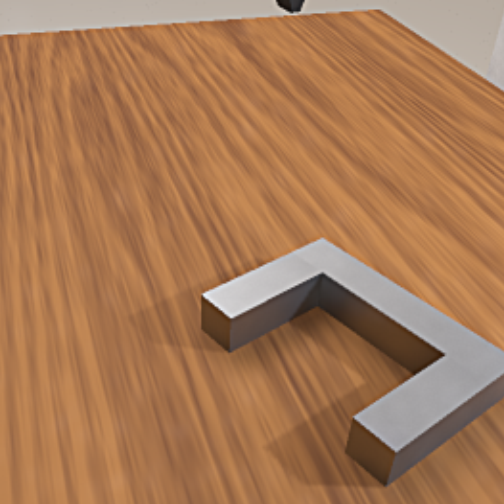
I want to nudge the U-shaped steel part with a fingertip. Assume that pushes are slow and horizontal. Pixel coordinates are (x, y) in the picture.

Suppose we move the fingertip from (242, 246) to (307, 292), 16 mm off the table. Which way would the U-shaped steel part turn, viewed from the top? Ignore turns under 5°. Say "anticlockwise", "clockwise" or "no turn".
no turn
